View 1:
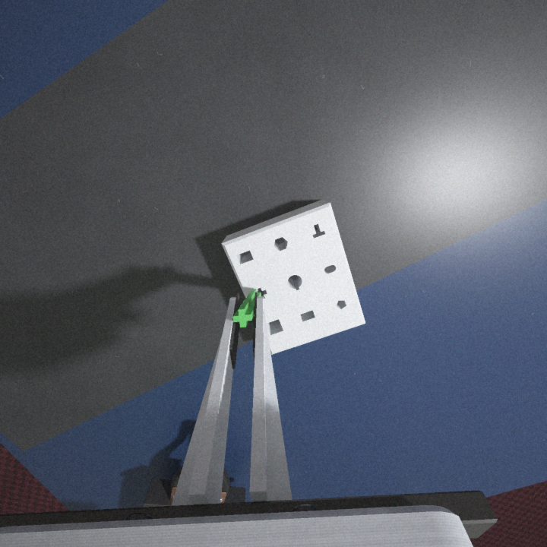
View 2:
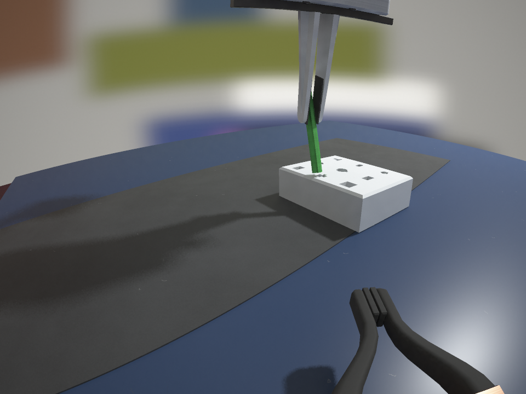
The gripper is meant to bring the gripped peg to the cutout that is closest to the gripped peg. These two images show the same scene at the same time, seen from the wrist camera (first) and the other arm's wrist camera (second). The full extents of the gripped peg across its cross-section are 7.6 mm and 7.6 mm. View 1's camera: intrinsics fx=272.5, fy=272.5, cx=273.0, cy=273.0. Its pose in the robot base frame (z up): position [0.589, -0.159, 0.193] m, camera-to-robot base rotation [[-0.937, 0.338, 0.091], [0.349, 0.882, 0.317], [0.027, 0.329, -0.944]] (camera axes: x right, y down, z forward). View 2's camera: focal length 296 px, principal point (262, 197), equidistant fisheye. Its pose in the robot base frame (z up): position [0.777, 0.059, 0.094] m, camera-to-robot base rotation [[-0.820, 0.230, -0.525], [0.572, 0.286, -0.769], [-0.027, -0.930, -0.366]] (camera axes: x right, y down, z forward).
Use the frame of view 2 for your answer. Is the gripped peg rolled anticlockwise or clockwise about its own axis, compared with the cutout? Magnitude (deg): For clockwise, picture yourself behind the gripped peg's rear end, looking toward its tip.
14° clockwise
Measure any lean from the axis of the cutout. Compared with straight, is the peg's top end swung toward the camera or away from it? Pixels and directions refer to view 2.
The top end is swung away from the camera.
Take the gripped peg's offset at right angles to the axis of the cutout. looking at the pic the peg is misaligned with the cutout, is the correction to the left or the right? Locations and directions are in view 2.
to the right
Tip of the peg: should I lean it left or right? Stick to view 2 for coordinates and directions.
Left.
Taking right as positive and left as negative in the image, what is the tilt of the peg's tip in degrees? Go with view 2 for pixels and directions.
9°
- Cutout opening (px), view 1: (260, 294)
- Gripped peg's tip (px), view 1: (255, 294)
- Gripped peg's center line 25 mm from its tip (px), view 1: (251, 301)
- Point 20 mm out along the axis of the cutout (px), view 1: (259, 307)
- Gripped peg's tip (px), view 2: (317, 172)
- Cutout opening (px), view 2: (321, 175)
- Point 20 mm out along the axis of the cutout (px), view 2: (322, 150)
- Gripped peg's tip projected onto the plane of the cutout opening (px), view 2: (317, 175)
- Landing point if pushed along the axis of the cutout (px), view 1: (255, 293)
